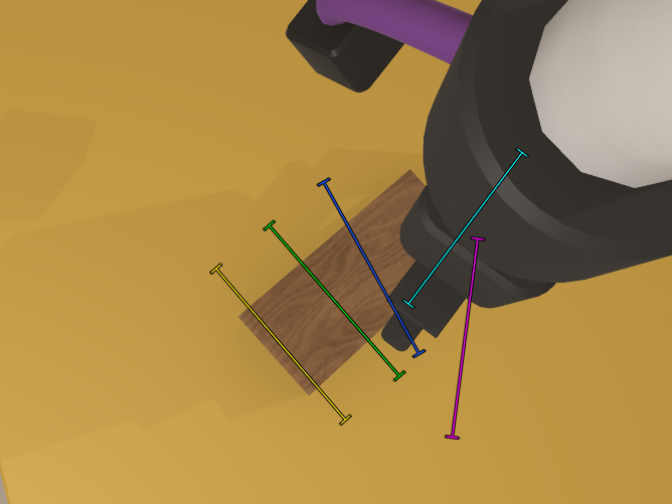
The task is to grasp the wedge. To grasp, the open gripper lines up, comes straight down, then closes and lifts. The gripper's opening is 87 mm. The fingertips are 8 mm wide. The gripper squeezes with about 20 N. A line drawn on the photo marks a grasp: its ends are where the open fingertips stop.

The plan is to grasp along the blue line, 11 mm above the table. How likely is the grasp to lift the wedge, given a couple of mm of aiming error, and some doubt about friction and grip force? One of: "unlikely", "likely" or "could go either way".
likely
